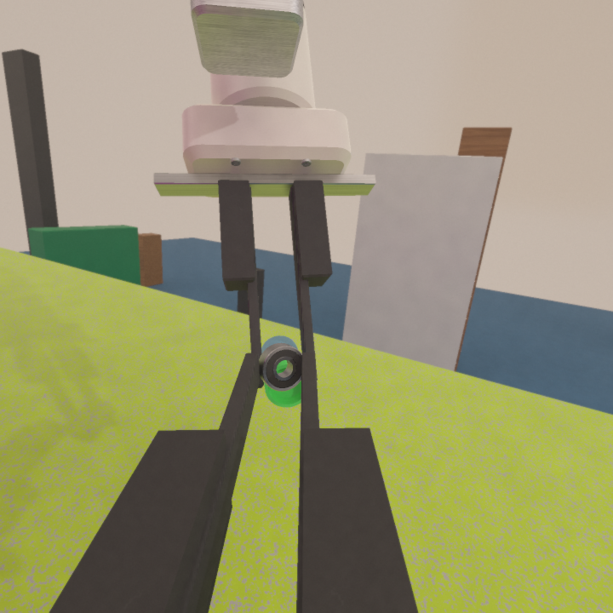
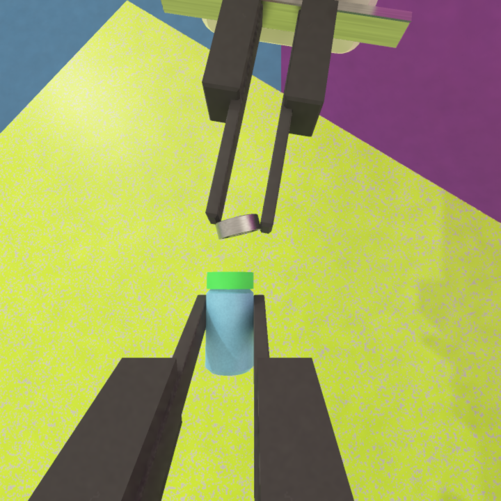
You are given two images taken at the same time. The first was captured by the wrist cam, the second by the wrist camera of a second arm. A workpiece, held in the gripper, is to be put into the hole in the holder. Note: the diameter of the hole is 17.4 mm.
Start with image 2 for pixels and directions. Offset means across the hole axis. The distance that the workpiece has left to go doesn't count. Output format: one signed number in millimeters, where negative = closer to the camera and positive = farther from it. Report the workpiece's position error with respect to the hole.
-16.6

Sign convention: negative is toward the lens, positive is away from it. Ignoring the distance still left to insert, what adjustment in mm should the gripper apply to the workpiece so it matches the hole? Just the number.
16.6

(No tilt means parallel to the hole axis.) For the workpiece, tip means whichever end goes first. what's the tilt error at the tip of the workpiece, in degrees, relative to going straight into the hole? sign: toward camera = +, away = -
-6°

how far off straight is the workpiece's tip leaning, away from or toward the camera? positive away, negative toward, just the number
+6°

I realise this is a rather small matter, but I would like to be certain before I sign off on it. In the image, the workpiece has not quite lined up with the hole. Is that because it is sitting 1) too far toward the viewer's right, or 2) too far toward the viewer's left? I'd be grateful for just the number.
1

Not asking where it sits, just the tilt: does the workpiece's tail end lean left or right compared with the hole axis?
Left

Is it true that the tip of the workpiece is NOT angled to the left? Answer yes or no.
yes
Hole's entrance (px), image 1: (288, 386)
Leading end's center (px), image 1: (279, 364)
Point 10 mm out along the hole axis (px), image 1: (291, 397)
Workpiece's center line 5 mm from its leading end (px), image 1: (283, 368)
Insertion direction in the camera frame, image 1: [-0.19, -0.22, 0.96]
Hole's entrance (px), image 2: (230, 272)
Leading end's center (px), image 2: (240, 234)
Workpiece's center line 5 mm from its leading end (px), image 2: (237, 221)
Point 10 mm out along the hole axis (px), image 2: (230, 249)
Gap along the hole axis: 14.2 mm
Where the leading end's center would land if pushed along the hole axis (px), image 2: (239, 271)
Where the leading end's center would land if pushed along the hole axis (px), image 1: (275, 351)
